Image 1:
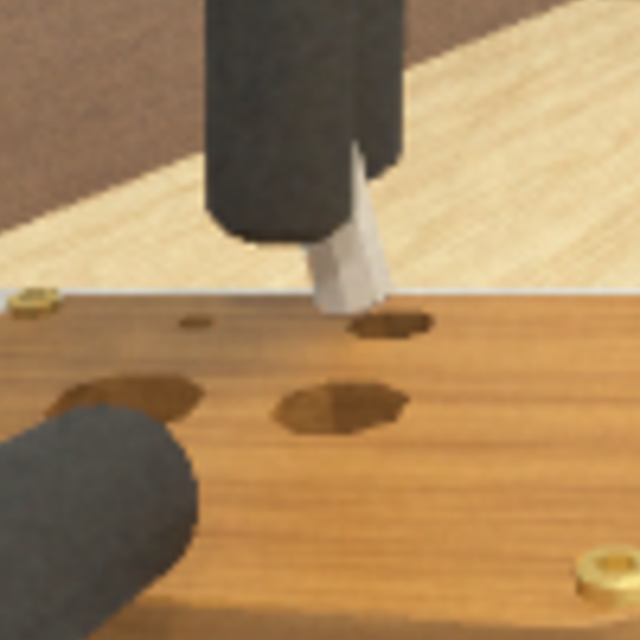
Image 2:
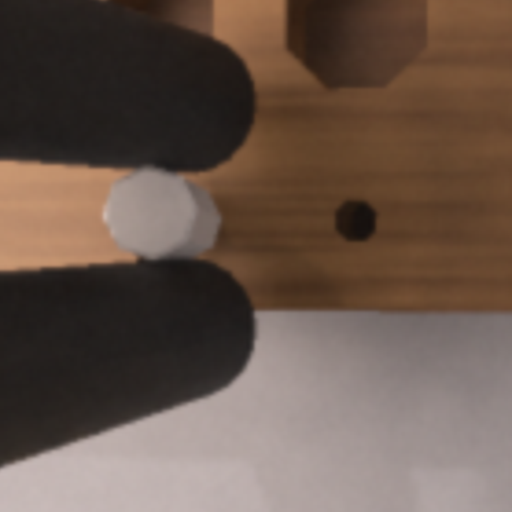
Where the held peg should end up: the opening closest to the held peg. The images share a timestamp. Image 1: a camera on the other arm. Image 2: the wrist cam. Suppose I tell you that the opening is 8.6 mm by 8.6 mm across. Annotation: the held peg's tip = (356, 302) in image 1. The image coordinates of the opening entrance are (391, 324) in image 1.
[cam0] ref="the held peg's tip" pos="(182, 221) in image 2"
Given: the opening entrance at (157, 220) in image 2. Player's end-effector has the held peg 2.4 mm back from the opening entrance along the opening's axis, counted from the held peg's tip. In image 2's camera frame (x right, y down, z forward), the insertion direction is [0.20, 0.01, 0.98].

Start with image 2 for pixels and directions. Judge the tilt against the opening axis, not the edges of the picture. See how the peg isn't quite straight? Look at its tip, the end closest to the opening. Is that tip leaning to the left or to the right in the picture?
Left
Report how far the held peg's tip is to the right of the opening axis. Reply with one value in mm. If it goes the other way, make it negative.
+3.4
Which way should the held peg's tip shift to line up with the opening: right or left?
left
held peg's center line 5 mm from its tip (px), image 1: (344, 255)
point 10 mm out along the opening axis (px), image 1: (381, 230)
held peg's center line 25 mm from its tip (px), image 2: (154, 213)
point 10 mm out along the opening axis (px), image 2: (130, 219)
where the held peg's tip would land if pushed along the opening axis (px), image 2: (188, 221)
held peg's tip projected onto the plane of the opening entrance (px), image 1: (358, 324)
